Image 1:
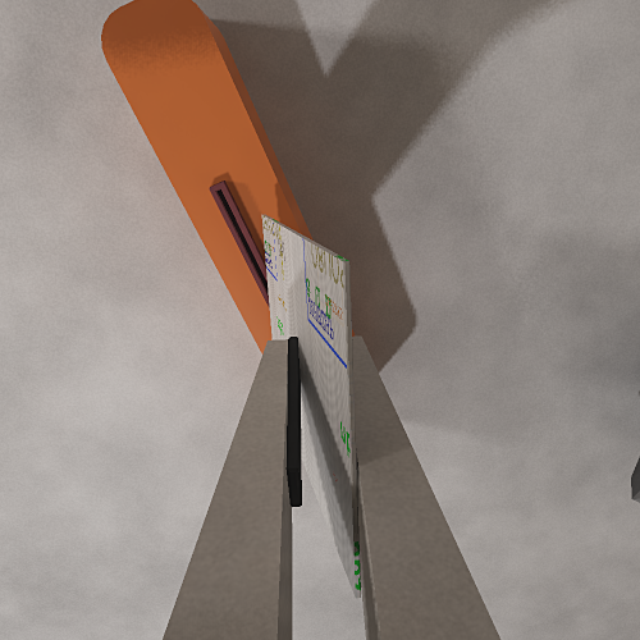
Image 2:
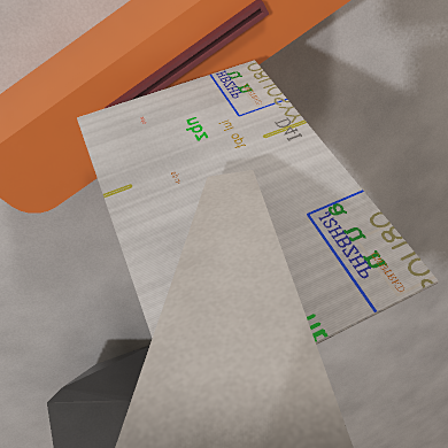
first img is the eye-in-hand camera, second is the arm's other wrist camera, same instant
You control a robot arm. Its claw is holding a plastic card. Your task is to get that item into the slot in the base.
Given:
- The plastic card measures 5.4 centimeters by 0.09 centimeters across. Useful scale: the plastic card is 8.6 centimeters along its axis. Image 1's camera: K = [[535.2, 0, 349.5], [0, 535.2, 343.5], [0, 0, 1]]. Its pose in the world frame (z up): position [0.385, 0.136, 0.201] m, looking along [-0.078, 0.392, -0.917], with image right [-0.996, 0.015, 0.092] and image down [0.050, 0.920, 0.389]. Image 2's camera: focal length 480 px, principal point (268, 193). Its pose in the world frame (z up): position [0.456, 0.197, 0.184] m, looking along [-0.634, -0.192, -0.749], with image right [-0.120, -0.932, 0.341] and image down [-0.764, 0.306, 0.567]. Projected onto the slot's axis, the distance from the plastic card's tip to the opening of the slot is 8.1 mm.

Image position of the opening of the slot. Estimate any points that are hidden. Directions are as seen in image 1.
(261, 276)
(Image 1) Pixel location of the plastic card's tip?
(271, 309)
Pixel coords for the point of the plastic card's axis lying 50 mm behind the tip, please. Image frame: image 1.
(304, 366)
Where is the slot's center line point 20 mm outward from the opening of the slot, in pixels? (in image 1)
(257, 297)
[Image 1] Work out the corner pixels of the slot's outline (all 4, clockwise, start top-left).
(218, 194), (222, 192), (300, 349), (296, 350)
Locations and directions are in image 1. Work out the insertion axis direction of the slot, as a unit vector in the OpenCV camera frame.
[-0.09, -0.39, 0.92]
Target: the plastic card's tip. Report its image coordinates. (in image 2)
(170, 88)
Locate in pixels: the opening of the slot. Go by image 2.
(187, 63)
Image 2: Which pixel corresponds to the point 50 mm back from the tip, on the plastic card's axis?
(239, 207)
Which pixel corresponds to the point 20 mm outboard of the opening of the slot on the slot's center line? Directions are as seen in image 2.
(203, 90)
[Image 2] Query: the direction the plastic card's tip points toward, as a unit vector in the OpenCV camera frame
[-0.44, -0.67, 0.60]
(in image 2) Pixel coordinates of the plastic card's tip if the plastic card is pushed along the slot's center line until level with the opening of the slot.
(165, 77)
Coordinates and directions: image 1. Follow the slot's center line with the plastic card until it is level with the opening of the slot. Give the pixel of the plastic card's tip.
(272, 300)
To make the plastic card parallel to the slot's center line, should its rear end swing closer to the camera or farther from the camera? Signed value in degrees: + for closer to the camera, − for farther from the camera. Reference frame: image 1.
-7
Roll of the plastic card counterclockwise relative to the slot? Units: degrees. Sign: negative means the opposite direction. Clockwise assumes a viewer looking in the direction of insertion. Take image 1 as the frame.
-21
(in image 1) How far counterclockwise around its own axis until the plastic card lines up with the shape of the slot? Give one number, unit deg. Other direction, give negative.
21
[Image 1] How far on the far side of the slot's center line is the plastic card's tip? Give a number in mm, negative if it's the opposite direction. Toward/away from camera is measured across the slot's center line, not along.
7
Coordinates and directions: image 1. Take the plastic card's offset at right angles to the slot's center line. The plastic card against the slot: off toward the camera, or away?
away
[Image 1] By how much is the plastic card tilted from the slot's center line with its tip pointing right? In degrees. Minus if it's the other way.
-9
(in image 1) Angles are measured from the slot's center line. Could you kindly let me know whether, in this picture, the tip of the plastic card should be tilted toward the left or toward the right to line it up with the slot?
The tip should be tilted toward the right.
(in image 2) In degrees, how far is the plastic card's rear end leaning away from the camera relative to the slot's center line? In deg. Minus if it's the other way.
12
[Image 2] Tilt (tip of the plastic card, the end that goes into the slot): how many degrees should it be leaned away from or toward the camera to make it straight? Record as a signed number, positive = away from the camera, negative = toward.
12°
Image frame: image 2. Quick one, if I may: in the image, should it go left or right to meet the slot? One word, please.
right
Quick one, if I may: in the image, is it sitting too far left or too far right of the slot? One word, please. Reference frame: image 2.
left
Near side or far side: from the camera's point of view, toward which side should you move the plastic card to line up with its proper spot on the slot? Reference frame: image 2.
Near side
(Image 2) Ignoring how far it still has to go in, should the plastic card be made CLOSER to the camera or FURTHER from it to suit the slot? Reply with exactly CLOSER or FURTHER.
CLOSER
